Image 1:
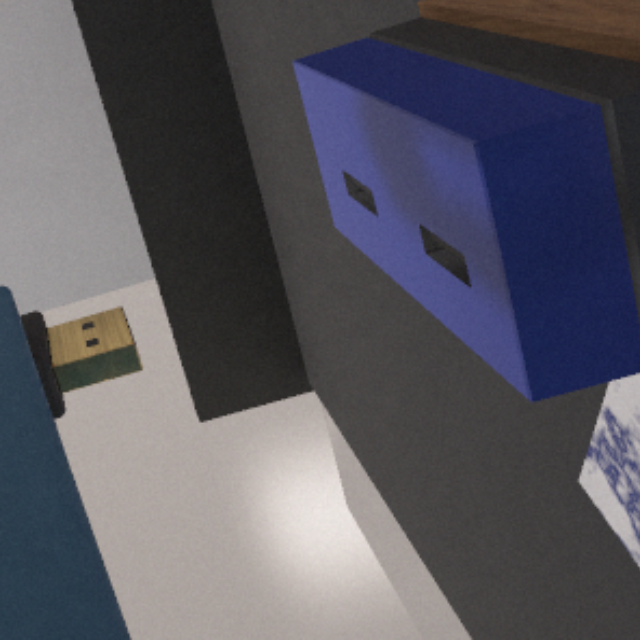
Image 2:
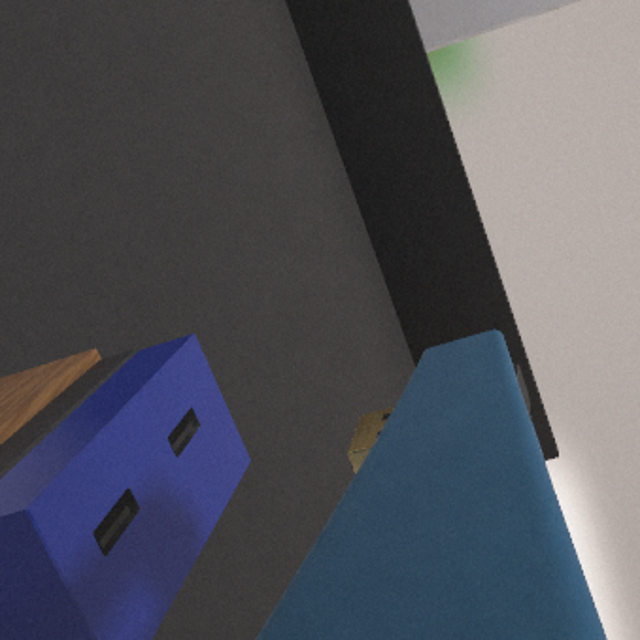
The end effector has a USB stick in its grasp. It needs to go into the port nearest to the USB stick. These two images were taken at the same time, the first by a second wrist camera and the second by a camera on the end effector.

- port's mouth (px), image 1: x=443, y=254
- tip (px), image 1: x=132, y=336
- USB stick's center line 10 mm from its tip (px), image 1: x=66, y=356
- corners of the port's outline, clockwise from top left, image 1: x=418, y=222, x=464, y=255, x=471, y=289, x=425, y=253
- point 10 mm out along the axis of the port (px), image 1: x=371, y=275
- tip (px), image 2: x=358, y=444
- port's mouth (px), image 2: x=117, y=520
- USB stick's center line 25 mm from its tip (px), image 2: x=498, y=406
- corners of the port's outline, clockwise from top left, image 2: x=129, y=486, x=140, y=509, x=104, y=558, x=92, y=533
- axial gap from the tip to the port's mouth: 43.9 mm
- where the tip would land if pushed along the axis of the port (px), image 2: x=123, y=512
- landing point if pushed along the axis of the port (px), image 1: x=436, y=248
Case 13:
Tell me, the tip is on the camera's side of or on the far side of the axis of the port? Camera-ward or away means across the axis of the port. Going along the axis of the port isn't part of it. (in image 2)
far side
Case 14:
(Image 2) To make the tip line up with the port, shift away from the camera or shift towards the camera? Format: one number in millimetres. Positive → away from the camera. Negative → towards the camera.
-1.8
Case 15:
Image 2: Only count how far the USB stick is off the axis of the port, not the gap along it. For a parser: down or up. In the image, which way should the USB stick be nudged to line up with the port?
down
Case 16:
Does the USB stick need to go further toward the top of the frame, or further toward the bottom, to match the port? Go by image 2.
Further toward the bottom
